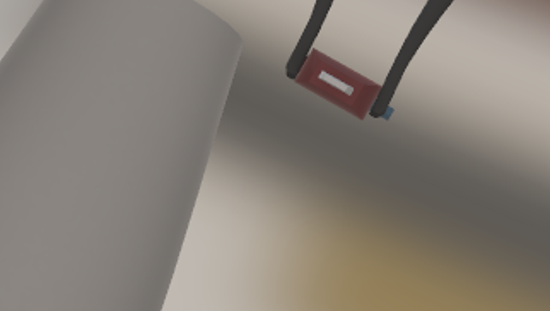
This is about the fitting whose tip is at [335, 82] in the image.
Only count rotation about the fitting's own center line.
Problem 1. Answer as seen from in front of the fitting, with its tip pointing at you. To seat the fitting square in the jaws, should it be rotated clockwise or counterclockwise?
counterclockwise

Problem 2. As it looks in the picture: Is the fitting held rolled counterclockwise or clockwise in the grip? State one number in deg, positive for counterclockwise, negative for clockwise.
-5
